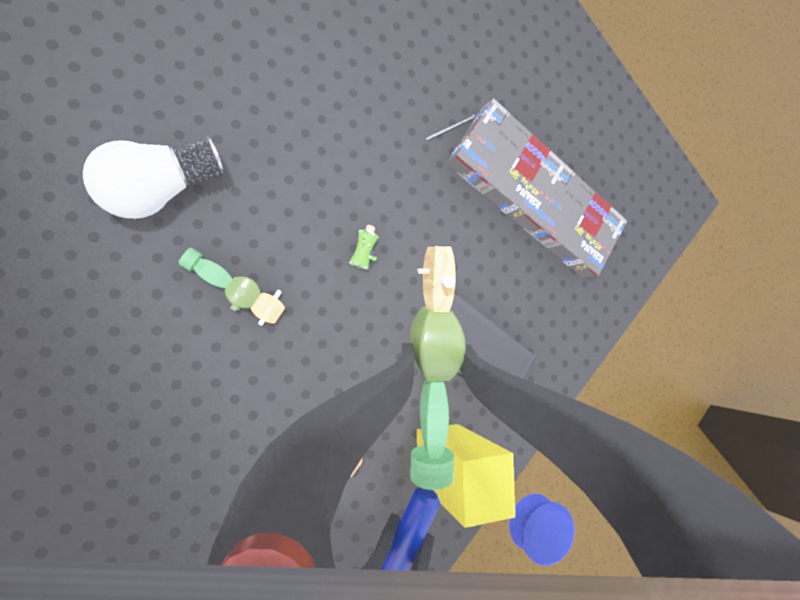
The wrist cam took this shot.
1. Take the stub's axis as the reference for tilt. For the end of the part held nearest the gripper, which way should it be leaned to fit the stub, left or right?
right
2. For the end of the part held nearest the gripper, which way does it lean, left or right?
left
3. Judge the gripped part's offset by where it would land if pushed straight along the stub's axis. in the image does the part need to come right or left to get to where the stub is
right
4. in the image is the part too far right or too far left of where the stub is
too far left
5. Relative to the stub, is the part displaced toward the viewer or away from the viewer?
Toward the viewer
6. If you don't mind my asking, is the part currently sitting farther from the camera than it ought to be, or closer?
closer
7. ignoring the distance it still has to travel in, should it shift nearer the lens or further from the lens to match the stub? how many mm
further from the lens, 1.1 mm
